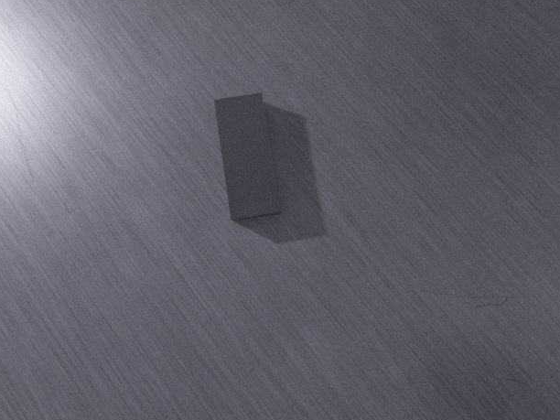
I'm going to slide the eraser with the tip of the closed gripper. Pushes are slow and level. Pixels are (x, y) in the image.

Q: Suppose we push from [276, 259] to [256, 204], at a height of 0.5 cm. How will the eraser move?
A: It slides along with almost no turn.
